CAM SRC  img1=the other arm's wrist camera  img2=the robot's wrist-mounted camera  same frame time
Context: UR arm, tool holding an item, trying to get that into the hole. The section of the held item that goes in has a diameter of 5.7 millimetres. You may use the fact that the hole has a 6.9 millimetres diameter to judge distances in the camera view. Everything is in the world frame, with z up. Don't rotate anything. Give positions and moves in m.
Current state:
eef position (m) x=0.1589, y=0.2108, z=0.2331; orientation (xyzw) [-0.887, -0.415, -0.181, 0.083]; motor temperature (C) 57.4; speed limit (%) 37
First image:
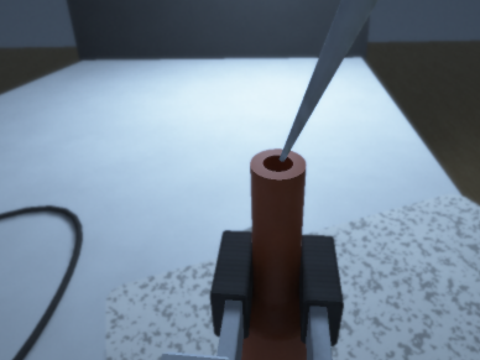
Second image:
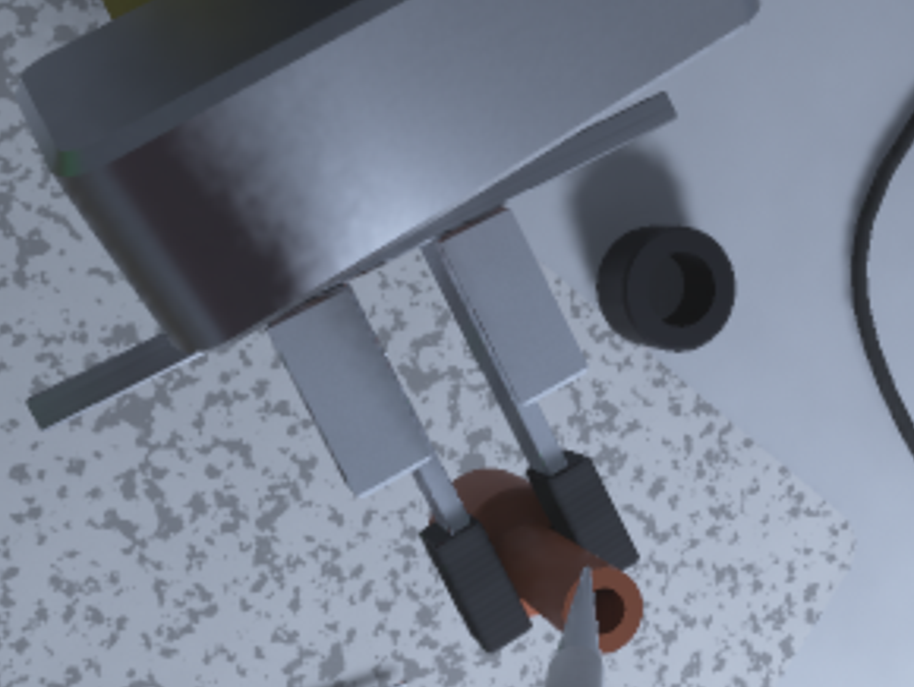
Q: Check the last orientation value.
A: [-0.887, -0.415, -0.181, 0.083]
